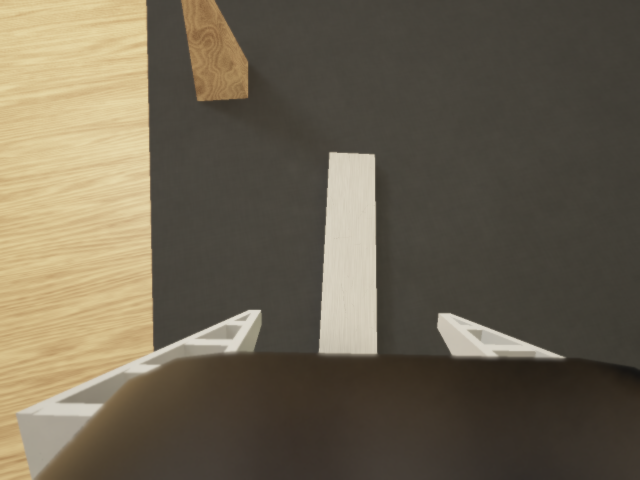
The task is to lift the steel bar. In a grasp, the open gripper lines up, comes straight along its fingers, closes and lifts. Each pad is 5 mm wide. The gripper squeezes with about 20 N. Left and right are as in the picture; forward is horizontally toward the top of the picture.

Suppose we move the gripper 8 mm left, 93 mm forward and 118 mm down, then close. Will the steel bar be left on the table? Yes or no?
Yes
